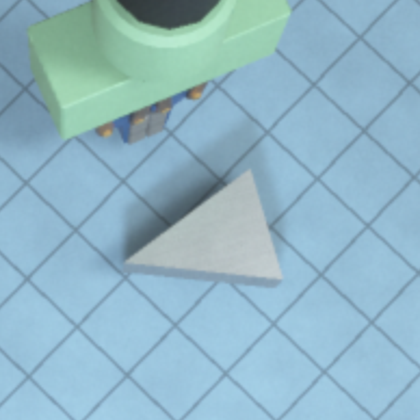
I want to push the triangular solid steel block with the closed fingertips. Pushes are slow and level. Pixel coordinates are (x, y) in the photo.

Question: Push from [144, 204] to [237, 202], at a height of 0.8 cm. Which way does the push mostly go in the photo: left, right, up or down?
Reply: right

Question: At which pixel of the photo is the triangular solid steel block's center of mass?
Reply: [216, 241]

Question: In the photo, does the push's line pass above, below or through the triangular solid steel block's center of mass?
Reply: Above it

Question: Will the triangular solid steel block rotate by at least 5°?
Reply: Yes.
